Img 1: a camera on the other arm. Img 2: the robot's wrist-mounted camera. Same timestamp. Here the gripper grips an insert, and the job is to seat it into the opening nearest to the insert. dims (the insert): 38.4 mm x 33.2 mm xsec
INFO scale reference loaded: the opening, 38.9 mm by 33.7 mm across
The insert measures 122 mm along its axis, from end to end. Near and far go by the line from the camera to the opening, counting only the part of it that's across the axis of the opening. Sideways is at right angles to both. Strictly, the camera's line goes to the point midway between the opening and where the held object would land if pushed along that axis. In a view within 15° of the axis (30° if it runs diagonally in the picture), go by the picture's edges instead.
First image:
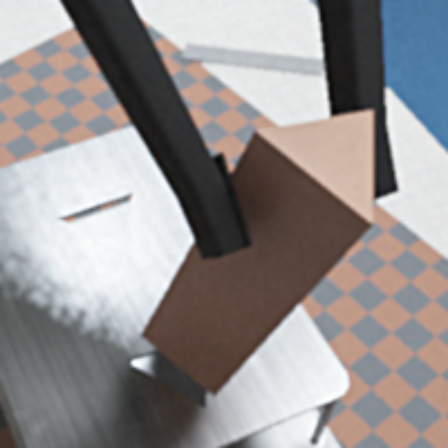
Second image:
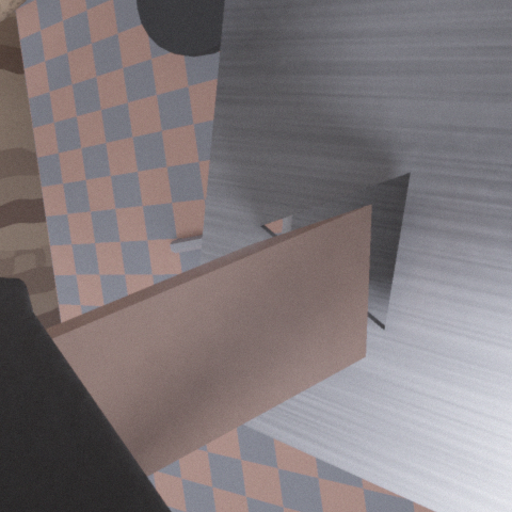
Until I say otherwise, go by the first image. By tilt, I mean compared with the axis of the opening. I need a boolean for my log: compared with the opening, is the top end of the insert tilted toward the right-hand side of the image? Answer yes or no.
yes
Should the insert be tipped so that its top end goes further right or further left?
left
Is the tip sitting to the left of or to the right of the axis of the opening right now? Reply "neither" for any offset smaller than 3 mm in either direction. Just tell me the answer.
Right
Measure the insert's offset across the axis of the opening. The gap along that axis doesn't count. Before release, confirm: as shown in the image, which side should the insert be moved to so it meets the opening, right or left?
Left
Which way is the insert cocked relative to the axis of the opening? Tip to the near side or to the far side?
Far side
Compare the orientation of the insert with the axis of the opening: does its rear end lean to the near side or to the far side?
Near side
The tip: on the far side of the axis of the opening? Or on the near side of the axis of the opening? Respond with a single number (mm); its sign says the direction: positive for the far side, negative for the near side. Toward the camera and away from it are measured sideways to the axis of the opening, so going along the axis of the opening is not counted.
2
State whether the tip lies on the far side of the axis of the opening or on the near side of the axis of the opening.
Far side
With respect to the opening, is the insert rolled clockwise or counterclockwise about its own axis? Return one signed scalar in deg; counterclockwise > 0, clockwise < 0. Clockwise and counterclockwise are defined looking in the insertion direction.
0
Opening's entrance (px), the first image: (181, 365)
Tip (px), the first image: (193, 347)
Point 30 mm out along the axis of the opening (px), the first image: (182, 324)
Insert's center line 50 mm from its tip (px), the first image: (237, 287)
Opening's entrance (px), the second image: (346, 243)
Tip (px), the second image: (324, 269)
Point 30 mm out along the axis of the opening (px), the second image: (287, 264)
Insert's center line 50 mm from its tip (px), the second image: (163, 342)
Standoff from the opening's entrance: 11 mm
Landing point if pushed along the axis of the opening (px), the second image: (343, 261)
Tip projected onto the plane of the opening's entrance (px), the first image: (192, 361)
